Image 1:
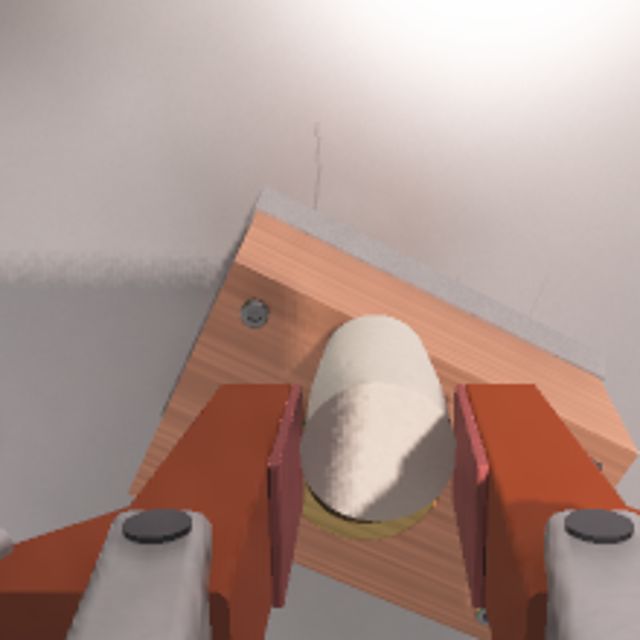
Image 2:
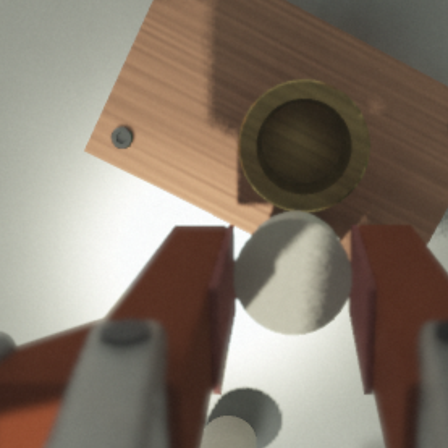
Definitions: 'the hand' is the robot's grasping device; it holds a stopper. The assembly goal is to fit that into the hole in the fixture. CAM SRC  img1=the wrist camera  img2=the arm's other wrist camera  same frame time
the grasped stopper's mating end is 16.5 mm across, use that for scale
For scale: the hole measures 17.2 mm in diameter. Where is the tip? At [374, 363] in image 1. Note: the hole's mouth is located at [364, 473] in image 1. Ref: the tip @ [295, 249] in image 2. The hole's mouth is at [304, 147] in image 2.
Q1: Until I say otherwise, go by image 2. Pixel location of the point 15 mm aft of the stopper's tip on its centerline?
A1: [293, 264]
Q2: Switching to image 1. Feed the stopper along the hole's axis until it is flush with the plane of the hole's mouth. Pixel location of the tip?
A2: [374, 357]
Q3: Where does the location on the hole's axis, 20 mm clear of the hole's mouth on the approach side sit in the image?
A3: [362, 552]
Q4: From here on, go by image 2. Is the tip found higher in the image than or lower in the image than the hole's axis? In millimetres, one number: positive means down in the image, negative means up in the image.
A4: 18
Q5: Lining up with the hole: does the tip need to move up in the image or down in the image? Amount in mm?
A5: 18 mm up
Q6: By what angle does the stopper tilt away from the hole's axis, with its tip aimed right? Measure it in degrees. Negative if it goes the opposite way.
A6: 1
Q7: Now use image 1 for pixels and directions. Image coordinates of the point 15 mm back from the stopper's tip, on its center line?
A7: [376, 413]
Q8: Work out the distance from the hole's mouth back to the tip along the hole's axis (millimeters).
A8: 2
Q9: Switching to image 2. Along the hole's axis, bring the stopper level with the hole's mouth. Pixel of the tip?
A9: [295, 247]
